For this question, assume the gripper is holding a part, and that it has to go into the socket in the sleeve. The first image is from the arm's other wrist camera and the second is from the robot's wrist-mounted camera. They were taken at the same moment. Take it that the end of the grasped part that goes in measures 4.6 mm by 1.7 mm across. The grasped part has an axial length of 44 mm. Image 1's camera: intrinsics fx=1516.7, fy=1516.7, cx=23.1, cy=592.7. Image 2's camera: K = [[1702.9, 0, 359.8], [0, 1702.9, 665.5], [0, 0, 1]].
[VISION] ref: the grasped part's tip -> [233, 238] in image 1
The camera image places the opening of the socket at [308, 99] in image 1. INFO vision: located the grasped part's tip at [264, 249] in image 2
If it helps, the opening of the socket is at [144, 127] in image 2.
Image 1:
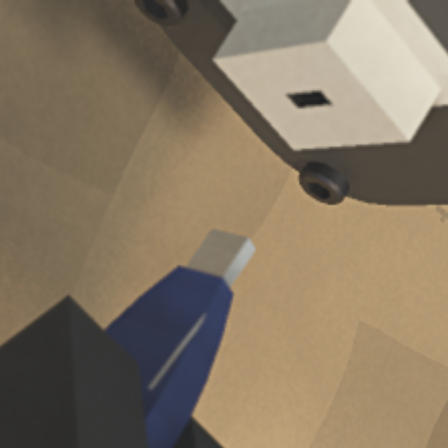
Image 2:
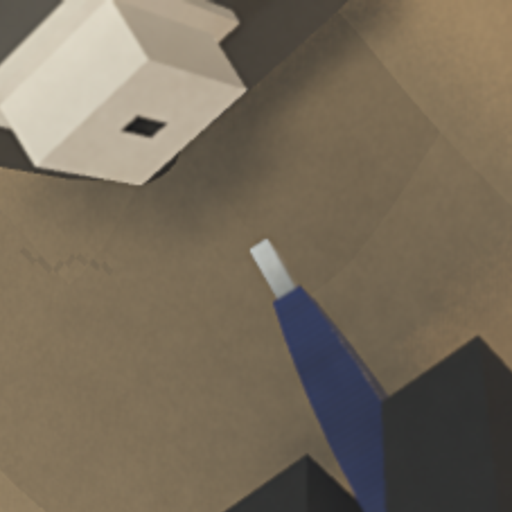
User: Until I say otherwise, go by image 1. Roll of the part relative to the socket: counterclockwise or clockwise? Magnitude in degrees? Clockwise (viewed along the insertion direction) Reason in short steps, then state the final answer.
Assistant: Across its tip, its midline runs from [215, 233] to [252, 242]
Matched to the socket, that would run from [218, 238] to [249, 238]
So it's rolled about 16° clockwise
=> 16 degrees clockwise

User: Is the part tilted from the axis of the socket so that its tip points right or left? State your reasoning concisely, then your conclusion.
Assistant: Tip at [233, 238]
10 mm back along its center line: [177, 322]
If it were straight, that would be at [179, 325]
The difference has a component of 3.6 px left
At about 10.71 px/mm, that's 3.6 / 10.71 = 0.3 mm
Its back end leans asin(0.3 / 10) = 2° that way, so its tip points right
=> right

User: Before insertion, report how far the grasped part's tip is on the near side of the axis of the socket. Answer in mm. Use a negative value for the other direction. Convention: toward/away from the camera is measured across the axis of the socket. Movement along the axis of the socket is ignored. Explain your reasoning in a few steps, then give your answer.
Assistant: Image 1: tip at [233, 238], socket at [308, 99]
Image 2: tip at [264, 249], socket at [144, 127]
Let g be the gap along the axis, d the offset away from image 1's camera, and s the offset to the right in image 1
s ≈ 0.9 mm
In image 1 it looks 13.9 mm out along the axis: 0.89 g + 0.46 d = 13.9
In image 2 it looks 3.2 mm across the axis (right is positive): 0.81 d + 0.58 s = 3.2
Solving: g = 13.9 mm, d = 3.3 mm
=> -3.3

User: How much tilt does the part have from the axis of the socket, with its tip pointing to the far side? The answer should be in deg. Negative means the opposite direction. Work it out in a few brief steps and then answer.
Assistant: If it were straight, the part would be seen about 68° from end-on
It's seen about 67° from end-on
Its back end leans 68 - 67 = 1° to the near side, so its tip points to the far side
=> +1
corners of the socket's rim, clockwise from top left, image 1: [284, 94], [320, 89], [333, 104], [297, 108]
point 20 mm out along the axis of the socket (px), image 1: [199, 274]
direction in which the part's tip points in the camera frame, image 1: [0.55, -0.82, 0.14]
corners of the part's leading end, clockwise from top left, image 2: [249, 249], [266, 237], [279, 250], [262, 261]
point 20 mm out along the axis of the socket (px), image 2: [267, 327]
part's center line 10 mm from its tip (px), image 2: [323, 352]
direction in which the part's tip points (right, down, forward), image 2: [-0.49, -0.87, 0.07]
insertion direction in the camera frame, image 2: [-0.52, -0.85, 0.09]
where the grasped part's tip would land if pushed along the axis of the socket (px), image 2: [179, 111]
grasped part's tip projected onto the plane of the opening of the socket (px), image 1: [308, 118]
